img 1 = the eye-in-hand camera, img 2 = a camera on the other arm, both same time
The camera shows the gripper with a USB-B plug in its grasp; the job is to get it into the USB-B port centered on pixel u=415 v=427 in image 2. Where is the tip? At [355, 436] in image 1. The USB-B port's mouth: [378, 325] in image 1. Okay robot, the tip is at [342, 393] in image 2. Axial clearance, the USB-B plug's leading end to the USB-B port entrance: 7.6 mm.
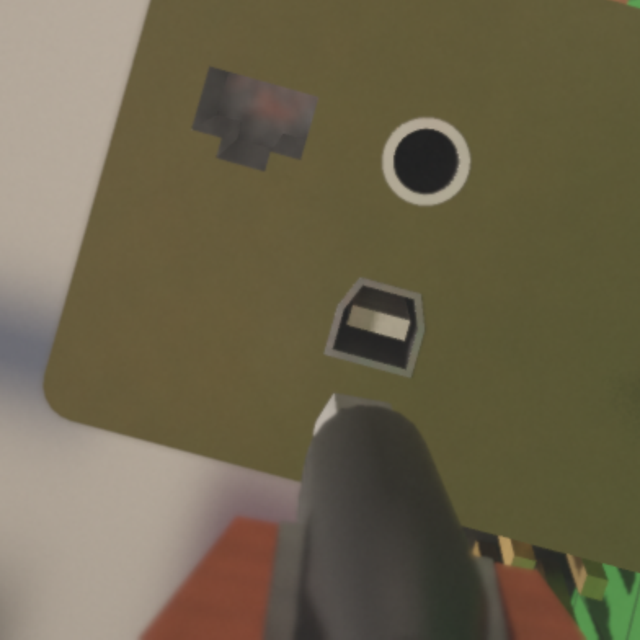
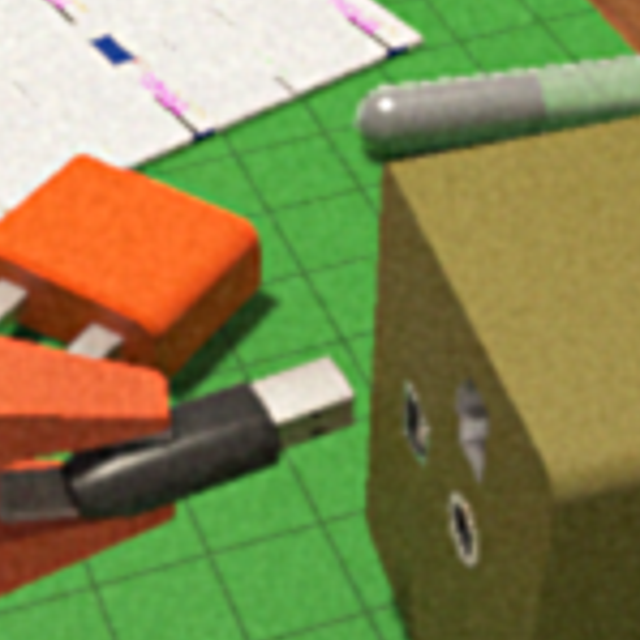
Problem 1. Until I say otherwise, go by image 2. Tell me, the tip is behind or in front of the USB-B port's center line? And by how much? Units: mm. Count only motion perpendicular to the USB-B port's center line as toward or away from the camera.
5.3 mm behind
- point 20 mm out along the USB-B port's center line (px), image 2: [270, 457]
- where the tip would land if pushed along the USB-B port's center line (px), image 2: [396, 383]
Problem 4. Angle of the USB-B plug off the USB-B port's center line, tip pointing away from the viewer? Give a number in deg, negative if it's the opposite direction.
7
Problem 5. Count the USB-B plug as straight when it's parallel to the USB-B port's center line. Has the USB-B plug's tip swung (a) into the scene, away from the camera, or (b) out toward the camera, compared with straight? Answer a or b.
a
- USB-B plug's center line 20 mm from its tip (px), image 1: [371, 533]
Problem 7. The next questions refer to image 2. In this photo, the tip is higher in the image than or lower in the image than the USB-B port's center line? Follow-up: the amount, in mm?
6.4 mm higher
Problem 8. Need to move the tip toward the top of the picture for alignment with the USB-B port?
no
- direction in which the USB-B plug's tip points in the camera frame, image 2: [0.92, -0.32, 0.22]
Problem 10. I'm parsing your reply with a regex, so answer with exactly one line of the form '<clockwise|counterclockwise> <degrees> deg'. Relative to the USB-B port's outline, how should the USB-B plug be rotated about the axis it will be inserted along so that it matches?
clockwise 4 deg
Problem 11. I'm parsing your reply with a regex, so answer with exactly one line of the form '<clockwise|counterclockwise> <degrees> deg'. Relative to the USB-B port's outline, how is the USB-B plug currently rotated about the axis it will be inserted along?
counterclockwise 4 deg
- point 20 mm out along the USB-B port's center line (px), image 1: [387, 420]
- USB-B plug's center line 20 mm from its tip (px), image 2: [208, 441]
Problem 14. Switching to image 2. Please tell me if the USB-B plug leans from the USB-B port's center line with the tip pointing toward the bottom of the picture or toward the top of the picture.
up
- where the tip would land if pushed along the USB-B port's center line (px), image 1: [354, 399]
